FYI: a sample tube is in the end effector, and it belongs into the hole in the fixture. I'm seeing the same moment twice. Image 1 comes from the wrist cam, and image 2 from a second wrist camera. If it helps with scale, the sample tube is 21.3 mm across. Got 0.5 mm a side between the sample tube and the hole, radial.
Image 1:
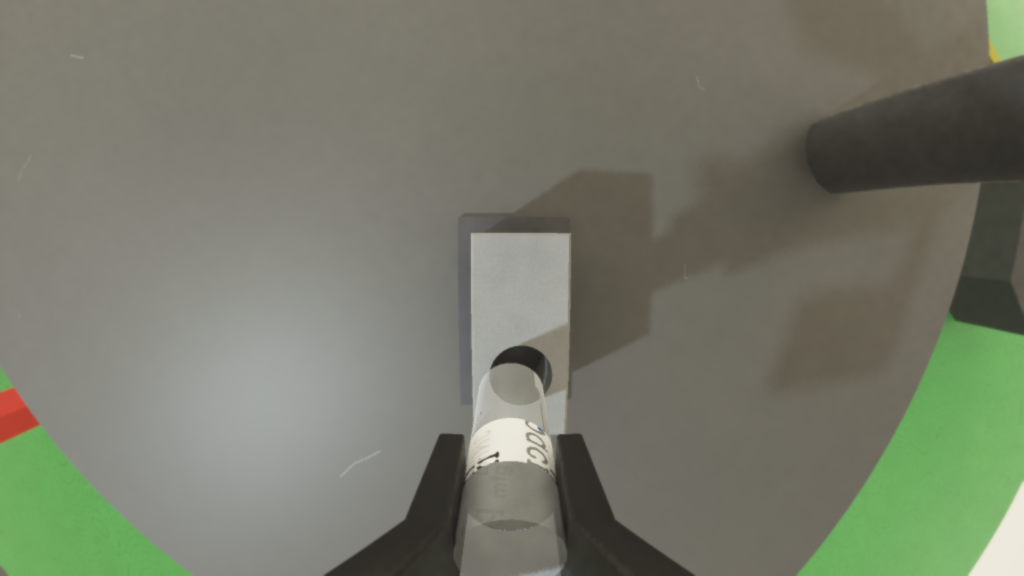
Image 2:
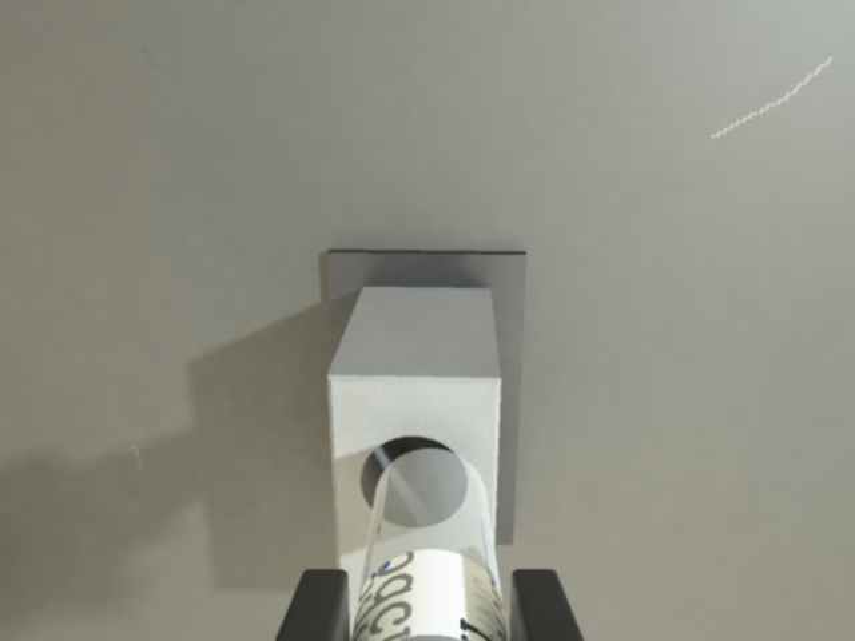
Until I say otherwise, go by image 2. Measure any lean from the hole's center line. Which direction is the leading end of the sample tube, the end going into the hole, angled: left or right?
left
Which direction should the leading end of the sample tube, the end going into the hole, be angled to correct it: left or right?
right
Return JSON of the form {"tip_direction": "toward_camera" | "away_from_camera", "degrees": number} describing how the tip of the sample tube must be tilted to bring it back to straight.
{"tip_direction": "toward_camera", "degrees": 7}
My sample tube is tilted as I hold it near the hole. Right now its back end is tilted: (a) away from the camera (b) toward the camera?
b
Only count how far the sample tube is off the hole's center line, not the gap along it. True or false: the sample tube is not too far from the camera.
True
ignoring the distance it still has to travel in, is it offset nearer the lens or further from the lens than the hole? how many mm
nearer the lens, 2.9 mm
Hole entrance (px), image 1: (520, 376)
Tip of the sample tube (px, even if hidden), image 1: (511, 391)
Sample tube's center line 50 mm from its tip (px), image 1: (510, 486)
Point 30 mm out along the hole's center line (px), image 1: (527, 407)
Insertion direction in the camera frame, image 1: [-0.04, -0.10, 0.99]
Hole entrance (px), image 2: (413, 483)
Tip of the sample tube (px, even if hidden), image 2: (430, 497)
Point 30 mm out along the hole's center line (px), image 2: (402, 584)
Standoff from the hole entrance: 8.7 mm
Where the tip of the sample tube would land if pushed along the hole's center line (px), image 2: (432, 472)
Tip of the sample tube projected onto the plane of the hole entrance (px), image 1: (510, 383)
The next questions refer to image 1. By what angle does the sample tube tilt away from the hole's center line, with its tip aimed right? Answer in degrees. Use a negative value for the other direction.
+3
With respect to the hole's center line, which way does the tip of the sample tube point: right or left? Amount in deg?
Right, 3°
